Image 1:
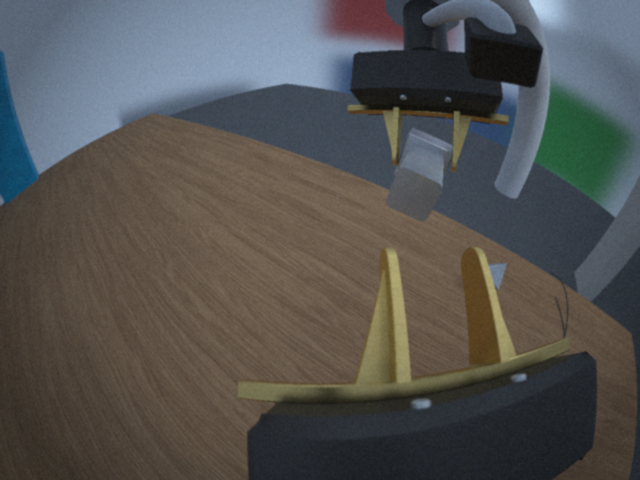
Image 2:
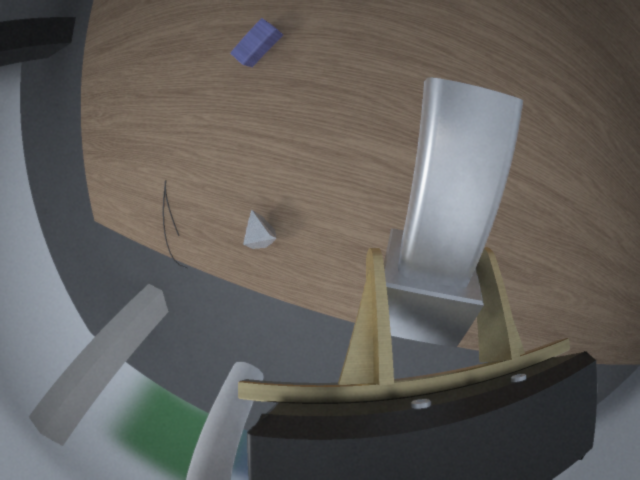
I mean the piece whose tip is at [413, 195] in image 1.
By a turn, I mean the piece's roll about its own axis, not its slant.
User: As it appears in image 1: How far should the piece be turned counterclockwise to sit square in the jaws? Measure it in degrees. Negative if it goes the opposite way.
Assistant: 19

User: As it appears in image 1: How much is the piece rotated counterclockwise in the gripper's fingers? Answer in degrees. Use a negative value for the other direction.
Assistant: -19
